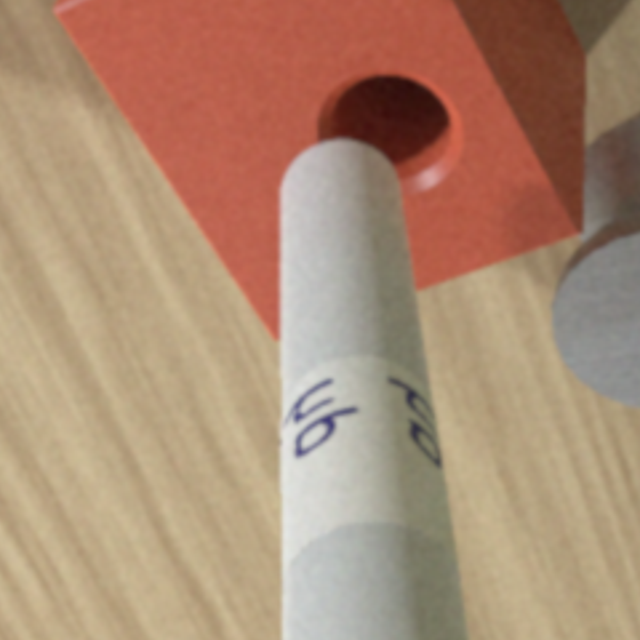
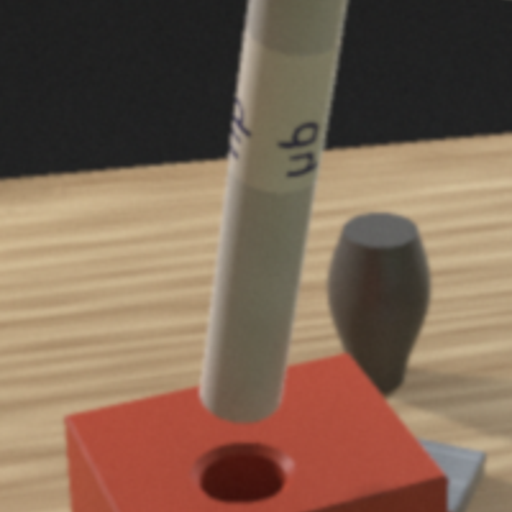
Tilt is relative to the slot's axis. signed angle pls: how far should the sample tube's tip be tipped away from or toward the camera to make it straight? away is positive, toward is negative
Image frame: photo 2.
-10°

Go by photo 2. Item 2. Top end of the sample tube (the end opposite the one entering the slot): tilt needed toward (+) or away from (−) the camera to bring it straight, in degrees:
-10°

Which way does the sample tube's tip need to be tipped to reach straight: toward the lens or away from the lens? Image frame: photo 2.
Toward the lens, by 10°.

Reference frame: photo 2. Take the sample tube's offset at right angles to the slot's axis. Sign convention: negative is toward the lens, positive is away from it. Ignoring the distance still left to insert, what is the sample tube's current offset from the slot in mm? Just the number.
5.0

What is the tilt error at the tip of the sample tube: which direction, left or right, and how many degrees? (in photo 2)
Left, 7°

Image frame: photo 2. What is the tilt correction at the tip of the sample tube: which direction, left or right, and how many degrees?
Right, 7°
